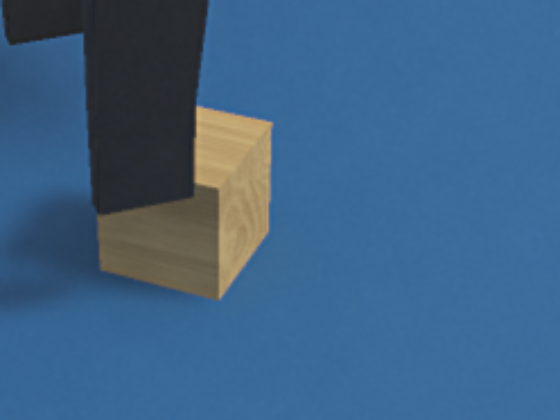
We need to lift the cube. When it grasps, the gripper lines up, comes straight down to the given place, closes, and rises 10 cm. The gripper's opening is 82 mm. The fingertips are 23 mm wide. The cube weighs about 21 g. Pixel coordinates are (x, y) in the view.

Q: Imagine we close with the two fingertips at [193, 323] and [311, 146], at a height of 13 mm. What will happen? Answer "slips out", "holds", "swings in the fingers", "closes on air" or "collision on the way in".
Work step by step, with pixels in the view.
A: Way in: clear.
The fingers overlap it by 19 mm from their tips.
Width at the pads: 32 mm
Once gripped, the pads press on it head-on.
Weight: about 21 g
Center of mass: [184, 197], 15 mm horizontally from the middle of where it's gripped
The pads can hold that.
Answer: holds
